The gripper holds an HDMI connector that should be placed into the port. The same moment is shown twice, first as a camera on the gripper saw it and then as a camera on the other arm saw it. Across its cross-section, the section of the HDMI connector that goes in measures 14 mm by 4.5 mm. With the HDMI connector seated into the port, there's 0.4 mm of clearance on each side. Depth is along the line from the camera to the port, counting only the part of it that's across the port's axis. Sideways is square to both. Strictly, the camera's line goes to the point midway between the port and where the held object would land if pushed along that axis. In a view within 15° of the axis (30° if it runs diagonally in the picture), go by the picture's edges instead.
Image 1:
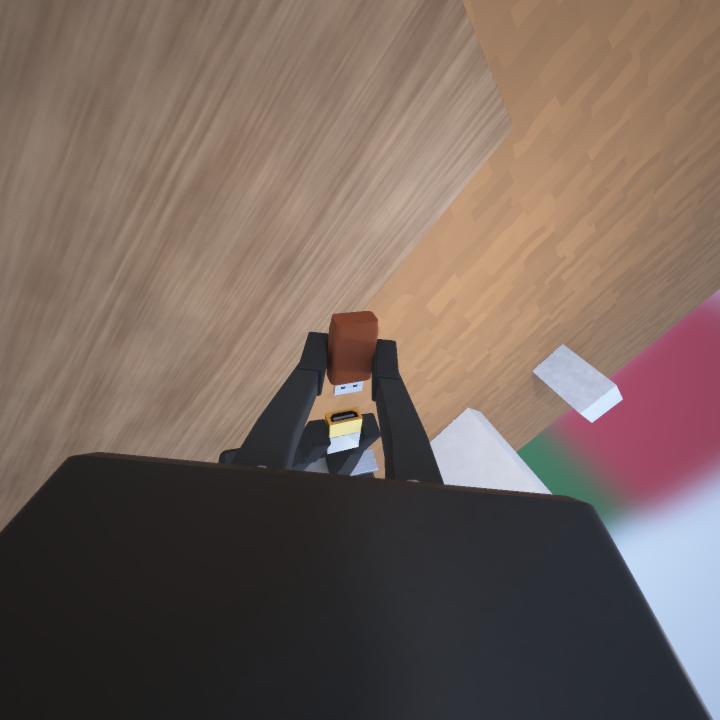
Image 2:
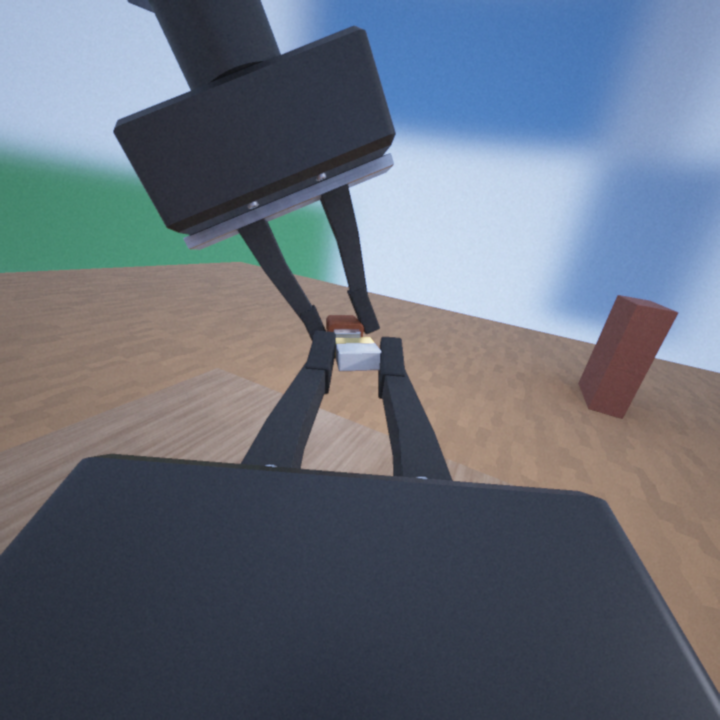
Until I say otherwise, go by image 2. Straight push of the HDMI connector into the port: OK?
Yes. It's lined up and straight, so slide it straight in.
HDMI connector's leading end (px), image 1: [346, 390]
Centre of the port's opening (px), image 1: [343, 415]
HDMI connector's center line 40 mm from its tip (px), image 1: [354, 319]
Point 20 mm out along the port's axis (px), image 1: [346, 387]
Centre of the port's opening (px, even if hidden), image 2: [352, 346]
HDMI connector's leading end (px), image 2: [348, 337]
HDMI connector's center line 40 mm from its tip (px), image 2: [340, 322]
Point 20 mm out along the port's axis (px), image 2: [347, 336]
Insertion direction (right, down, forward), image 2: [0.16, 0.31, -0.94]
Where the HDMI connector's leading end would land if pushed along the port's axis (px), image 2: [352, 346]
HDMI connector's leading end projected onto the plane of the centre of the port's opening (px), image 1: [344, 416]

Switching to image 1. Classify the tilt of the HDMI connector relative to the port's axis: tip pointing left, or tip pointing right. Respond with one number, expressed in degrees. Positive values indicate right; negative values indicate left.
-0.2
